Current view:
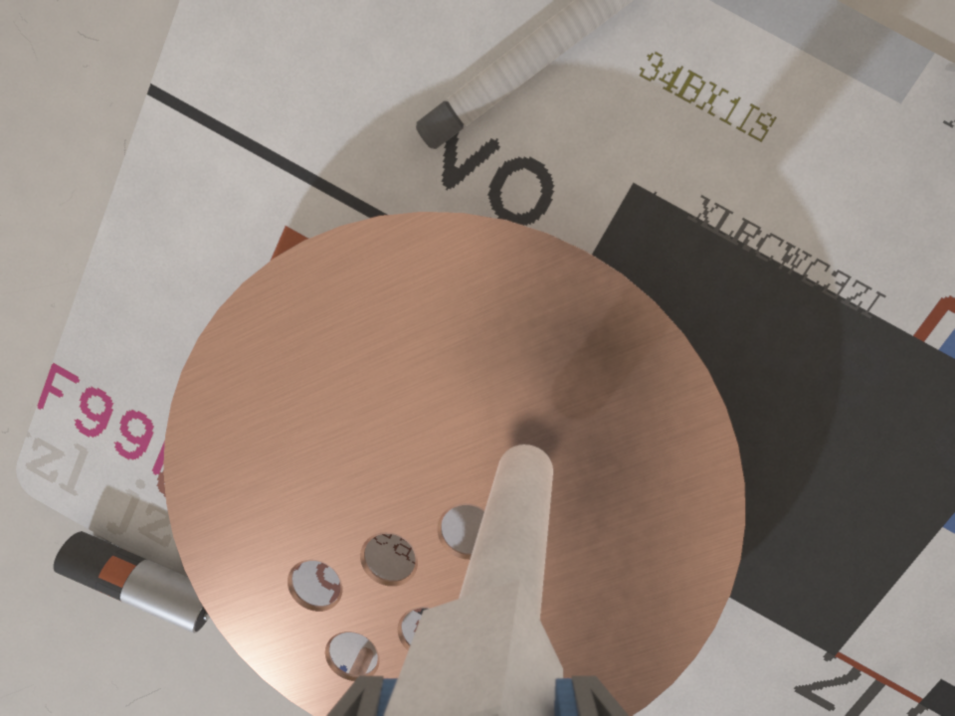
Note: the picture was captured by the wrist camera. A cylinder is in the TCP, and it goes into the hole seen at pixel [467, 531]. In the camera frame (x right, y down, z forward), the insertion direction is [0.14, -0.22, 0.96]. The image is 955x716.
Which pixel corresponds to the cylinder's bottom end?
[525, 470]

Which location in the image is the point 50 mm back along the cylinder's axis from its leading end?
[503, 585]

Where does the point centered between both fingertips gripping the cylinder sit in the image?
[477, 704]

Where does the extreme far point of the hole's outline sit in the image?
[460, 555]

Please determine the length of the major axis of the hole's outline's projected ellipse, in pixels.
55 px

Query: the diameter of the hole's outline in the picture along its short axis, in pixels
49 px

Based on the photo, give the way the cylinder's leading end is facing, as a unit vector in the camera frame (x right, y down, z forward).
[0.14, -0.23, 0.96]

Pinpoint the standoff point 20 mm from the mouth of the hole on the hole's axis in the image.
[453, 571]

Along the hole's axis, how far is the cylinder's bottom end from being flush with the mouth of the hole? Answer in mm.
11 mm

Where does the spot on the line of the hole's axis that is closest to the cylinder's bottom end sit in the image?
[460, 552]

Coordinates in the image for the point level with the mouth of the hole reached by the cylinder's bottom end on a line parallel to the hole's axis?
[528, 453]

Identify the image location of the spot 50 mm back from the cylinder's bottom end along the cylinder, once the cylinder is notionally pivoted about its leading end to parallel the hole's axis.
[502, 585]

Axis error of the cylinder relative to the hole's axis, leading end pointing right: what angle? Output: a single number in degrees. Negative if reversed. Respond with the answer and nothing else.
0

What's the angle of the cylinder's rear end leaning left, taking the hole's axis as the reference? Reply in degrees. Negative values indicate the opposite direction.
0

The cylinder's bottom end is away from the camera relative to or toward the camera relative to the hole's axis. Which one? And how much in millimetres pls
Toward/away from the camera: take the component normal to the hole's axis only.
toward, 26 mm

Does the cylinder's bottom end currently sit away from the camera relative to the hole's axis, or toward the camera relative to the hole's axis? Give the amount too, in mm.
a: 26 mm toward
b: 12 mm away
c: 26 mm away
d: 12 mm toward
a

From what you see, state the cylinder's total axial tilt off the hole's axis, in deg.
0°

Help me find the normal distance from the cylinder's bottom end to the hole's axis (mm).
28 mm
